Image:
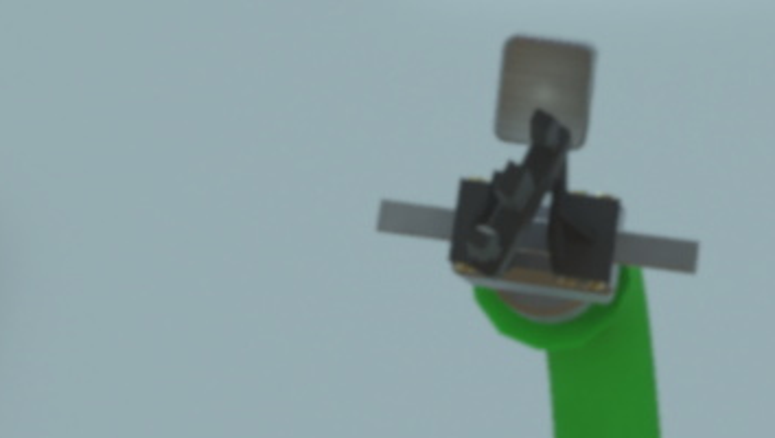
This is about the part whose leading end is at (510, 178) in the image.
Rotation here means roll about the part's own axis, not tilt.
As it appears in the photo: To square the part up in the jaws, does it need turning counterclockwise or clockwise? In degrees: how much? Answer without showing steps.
counterclockwise, 20 degrees

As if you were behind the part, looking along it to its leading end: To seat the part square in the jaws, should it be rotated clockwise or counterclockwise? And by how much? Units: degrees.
clockwise, 20 degrees
